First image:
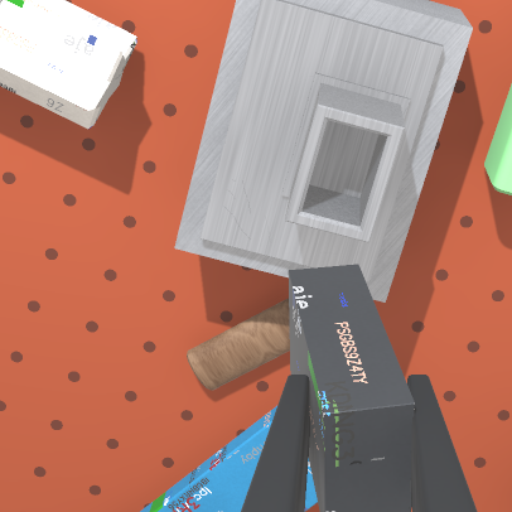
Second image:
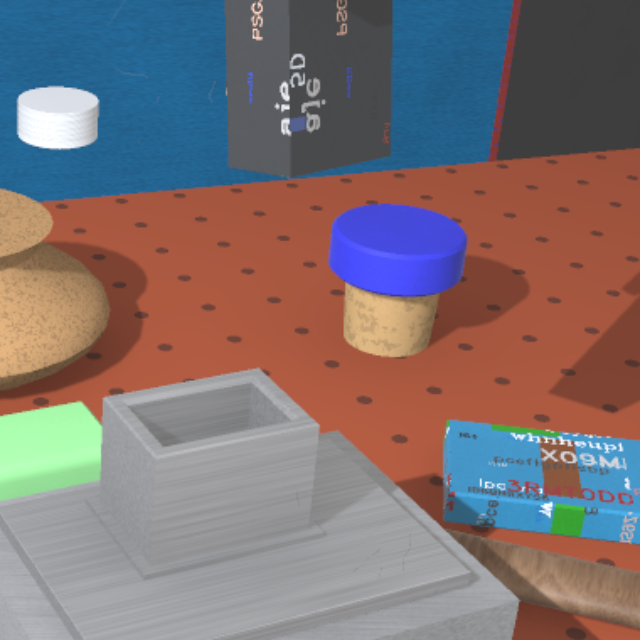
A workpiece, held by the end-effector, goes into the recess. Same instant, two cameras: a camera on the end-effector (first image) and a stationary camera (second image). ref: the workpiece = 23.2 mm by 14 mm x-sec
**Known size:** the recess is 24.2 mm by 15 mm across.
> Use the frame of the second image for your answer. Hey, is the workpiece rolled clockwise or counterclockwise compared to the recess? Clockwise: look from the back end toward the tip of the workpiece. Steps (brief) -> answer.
Across its tip, its midline runs from (279, 157) to (341, 167)
Matched to the recess, that would run from (288, 155) to (332, 168)
So it's rolled about 16° counterclockwise
=> counterclockwise
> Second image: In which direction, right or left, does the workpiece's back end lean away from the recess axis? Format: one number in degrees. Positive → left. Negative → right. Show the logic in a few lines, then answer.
Tip at (310, 161)
20 mm back along its center line: (309, 36)
If it were straight, that would be at (321, 40)
The difference has a component of 12.1 px left
At about 6.38 px/mm, that's 12.1 / 6.38 = 1.9 mm
Its back end leans asin(1.9 / 20) = 5° that way, so its tip points right
=> +5
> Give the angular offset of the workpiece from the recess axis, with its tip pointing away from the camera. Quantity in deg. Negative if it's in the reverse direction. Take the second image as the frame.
-10
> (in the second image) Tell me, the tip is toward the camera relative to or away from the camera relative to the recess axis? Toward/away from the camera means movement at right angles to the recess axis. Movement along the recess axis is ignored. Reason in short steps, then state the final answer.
The second image: tip at (310, 161), recess at (210, 409)
The first image: tip at (323, 318), recess at (343, 175)
Let g be the gap along the axis, d the offset away from the second image's camera, and s the offset to the right in the second image
s ≈ 13.1 mm
In the second image it looks 41.3 mm out along the axis: 0.87 g + 0.49 d - 0.01 s = 41.3
In the first image it looks -2.9 mm across the axis (right is positive): 0.72 d - 0.69 s = -2.9
Solving: g = 42.8 mm, d = 8.5 mm
=> away
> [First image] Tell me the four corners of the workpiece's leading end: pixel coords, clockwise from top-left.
(288, 269), (358, 263), (357, 364), (290, 371)
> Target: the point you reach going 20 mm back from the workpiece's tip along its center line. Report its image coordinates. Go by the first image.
(341, 376)
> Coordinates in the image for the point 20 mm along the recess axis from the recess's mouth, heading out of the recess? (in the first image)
(342, 205)
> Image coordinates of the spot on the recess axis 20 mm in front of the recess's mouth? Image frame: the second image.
(217, 304)
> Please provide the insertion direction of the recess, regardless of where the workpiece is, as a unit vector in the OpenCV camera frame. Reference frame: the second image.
[-0.04, 0.87, 0.50]
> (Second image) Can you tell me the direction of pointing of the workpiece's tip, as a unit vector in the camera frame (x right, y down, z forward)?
[0.04, 0.94, 0.33]
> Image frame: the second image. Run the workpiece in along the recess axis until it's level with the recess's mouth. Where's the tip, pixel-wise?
(287, 392)
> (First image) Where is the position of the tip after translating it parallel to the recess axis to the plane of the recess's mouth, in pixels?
(329, 233)
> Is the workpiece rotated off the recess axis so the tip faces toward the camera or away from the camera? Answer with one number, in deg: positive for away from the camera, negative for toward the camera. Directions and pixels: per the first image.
-3
